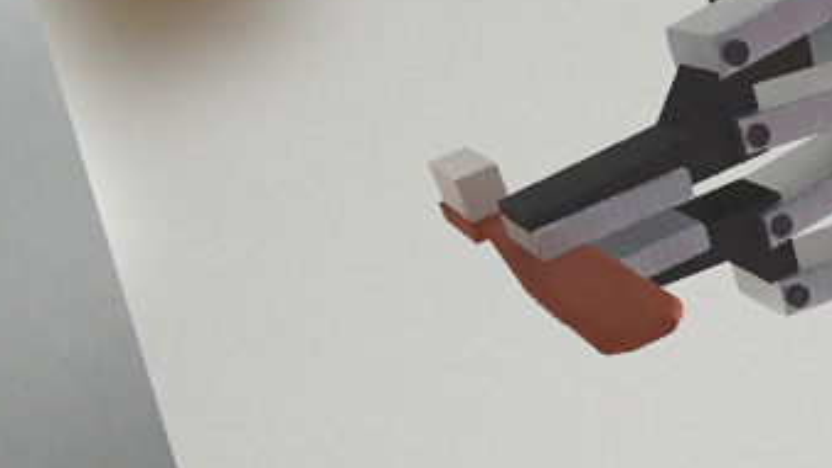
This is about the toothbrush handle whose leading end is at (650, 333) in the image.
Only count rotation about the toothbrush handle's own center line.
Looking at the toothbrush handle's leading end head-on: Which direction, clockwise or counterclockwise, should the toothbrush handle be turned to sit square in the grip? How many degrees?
0.0°
